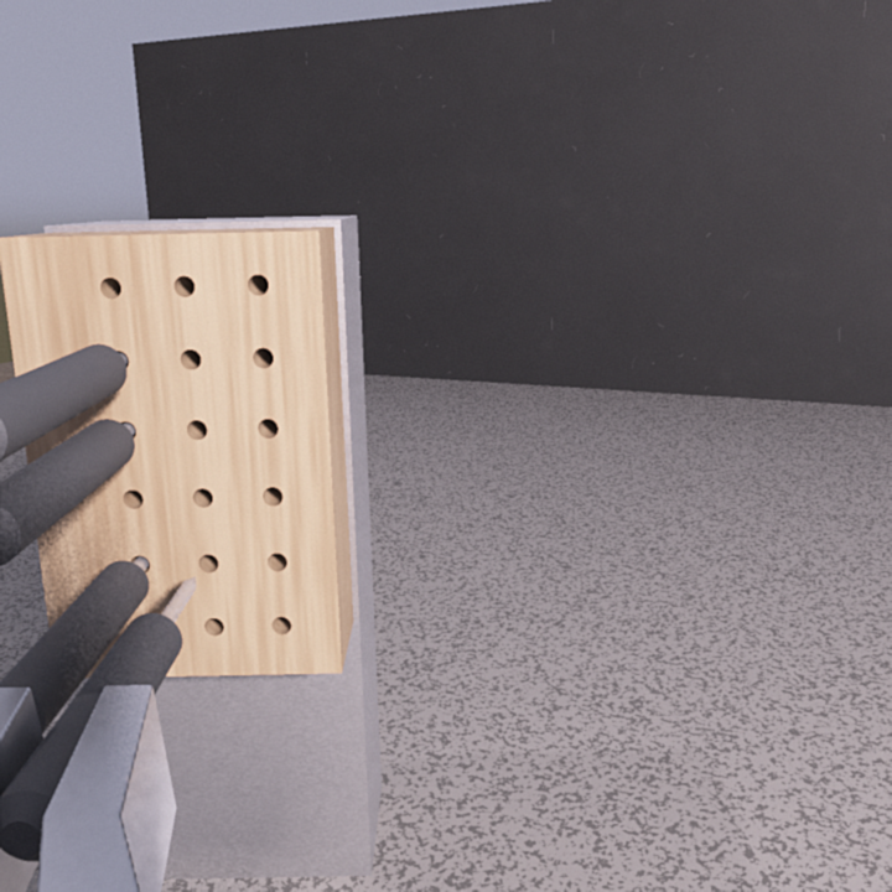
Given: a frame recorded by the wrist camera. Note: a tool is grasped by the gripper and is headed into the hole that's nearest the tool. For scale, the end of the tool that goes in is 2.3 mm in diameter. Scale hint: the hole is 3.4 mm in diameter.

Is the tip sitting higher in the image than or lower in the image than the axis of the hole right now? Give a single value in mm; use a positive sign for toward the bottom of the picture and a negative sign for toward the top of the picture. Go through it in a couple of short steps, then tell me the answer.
Tip at (194, 577), hole at (208, 563)
Gap along the axis ≈ 7.0 mm
Pushed straight in, it lands at (205, 562)
Its miss has a component of 1.6 px toward the top of the picture
Scale that way ≈ 5.52 px/mm
Offset = 1.6 / 5.52 = 0.3 mm
Final answer: -0.3
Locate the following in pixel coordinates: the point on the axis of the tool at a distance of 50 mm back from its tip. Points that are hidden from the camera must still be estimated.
(82, 747)
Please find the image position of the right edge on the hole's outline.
(218, 563)
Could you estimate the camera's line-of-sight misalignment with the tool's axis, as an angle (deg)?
26°
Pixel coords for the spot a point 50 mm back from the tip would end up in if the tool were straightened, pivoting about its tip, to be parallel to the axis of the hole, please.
(82, 747)
